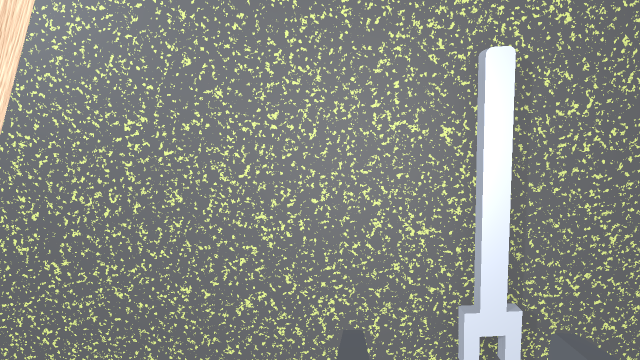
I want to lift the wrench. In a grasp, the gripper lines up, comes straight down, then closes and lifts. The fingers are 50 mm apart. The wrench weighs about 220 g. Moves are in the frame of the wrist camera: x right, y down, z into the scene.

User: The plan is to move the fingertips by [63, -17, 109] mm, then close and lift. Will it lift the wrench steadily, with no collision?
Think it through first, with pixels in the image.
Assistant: Open fingertips: [449, 229] and [538, 231]
Their height above the table: 5 mm
Way in: clear.
The fingers overlap it by 4 mm from their tips.
Width at the pads: 15 mm
Once gripped, the pads press on it head-on.
Weight: about 220 g
Center of mass: [491, 231], 1 mm horizontally from the middle of where it's gripped
The pads can hold that.
Answer: Yes

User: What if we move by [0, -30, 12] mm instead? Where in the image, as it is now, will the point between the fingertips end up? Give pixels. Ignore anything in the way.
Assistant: [440, 231]

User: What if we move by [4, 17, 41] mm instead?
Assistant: [426, 345]

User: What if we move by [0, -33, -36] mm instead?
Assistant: [535, 255]

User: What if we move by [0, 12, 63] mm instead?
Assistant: [402, 311]

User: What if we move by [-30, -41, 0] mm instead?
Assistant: [343, 198]
